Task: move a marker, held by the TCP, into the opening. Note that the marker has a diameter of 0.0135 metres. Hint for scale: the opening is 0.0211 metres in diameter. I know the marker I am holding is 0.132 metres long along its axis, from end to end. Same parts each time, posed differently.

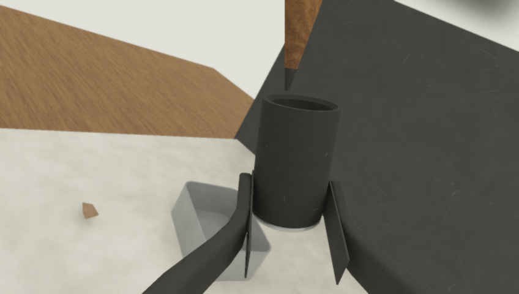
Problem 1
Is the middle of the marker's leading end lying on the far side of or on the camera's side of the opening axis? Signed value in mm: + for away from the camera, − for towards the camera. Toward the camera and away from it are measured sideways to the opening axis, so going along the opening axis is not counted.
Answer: -3.6
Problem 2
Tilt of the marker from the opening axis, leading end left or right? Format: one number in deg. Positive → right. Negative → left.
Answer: -2
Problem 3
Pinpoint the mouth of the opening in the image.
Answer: (302, 101)
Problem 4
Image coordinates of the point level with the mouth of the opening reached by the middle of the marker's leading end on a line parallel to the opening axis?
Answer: (285, 101)
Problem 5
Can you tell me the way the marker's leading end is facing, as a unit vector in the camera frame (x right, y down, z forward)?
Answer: [-0.15, 0.93, 0.34]

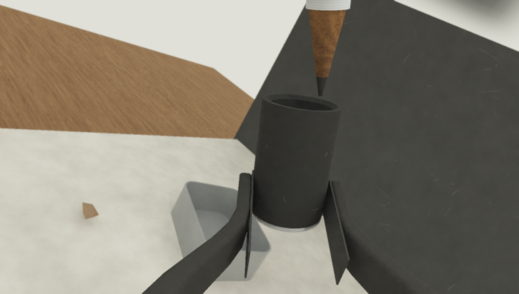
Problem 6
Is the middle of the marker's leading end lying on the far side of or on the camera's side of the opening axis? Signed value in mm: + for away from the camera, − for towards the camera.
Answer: 7.8
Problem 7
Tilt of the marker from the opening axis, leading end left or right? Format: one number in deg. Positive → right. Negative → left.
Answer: 5
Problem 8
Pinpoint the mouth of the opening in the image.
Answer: (302, 101)
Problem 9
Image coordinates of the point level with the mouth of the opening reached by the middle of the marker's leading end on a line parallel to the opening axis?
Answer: (319, 100)
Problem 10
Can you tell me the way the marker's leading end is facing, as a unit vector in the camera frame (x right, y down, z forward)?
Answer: [0.01, 0.88, 0.48]

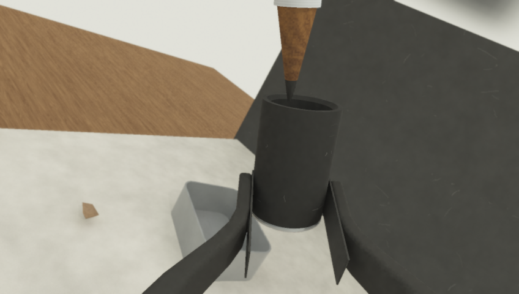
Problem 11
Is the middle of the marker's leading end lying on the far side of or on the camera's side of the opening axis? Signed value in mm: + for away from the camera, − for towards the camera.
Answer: -2.6
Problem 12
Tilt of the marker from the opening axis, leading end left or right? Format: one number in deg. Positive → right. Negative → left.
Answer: 3
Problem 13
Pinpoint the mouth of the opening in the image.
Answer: (302, 101)
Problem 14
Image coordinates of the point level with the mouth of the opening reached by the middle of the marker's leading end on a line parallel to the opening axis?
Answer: (289, 101)
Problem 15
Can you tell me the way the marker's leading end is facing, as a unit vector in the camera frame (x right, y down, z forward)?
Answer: [-0.03, 0.89, 0.46]

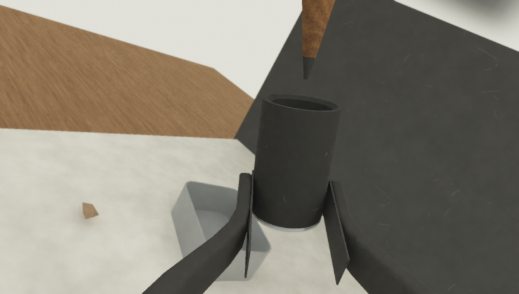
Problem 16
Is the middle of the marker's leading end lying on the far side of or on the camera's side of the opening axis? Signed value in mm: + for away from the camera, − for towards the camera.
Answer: 0.0
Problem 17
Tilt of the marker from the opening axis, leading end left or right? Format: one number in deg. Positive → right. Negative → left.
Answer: 0
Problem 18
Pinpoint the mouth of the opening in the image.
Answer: (302, 101)
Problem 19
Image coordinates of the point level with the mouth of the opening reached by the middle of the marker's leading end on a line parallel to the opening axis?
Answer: (302, 101)
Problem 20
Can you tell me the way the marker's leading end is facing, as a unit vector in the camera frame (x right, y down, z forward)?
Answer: [-0.11, 0.94, 0.33]

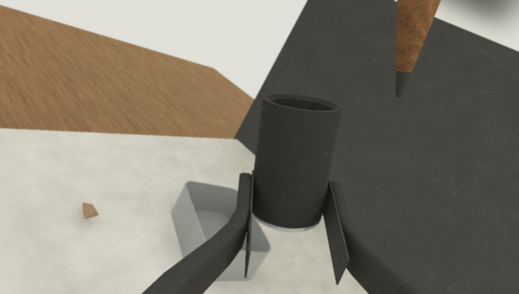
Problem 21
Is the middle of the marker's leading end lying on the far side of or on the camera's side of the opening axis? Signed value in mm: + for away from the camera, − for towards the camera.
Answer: -8.5
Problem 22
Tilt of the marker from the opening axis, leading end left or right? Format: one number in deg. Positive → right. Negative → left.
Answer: 2
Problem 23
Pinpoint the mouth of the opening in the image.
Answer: (302, 101)
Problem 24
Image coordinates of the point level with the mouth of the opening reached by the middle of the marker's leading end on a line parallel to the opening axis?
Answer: (392, 121)
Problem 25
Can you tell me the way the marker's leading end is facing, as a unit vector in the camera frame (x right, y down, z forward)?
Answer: [-0.09, 0.96, 0.28]

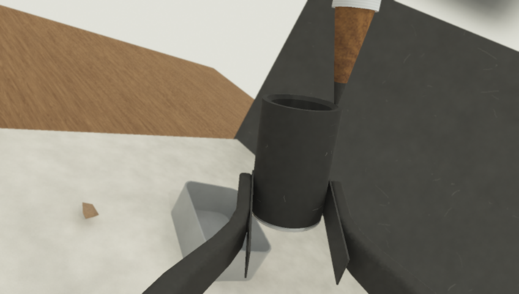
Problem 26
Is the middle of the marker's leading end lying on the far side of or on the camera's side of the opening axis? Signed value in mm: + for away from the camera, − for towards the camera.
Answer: -1.0
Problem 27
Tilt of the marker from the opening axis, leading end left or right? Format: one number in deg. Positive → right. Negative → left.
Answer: 0
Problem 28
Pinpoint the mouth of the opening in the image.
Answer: (302, 101)
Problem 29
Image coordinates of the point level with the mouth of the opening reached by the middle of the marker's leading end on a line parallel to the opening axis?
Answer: (335, 107)
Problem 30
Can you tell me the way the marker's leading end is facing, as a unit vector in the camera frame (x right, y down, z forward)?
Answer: [-0.11, 0.93, 0.34]

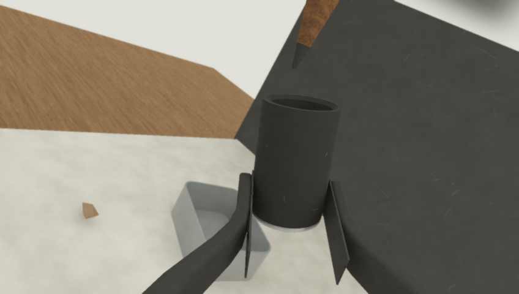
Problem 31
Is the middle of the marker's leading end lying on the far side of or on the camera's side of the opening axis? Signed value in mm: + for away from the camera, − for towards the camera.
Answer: -11.0
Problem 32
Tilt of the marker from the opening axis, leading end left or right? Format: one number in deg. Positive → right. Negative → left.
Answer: -15
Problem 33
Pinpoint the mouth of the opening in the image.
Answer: (302, 101)
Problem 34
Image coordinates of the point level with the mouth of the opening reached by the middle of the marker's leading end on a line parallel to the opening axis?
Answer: (288, 106)
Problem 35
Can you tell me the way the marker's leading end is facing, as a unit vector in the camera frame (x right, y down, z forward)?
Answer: [-0.36, 0.88, 0.33]

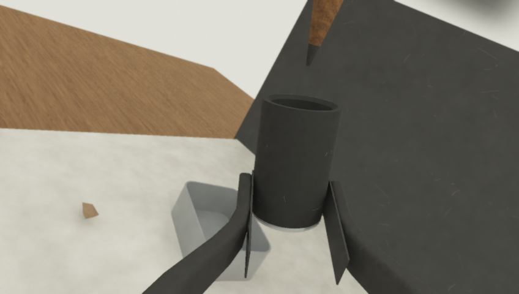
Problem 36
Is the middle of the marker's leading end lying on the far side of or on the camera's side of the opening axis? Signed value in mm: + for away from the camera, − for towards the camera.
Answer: 6.2
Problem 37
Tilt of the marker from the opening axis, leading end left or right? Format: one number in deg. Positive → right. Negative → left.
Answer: -8
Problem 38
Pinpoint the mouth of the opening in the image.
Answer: (302, 101)
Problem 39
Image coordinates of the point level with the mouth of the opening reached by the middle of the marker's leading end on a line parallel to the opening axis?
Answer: (302, 98)
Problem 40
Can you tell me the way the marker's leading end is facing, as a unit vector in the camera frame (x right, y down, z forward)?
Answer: [-0.24, 0.88, 0.42]
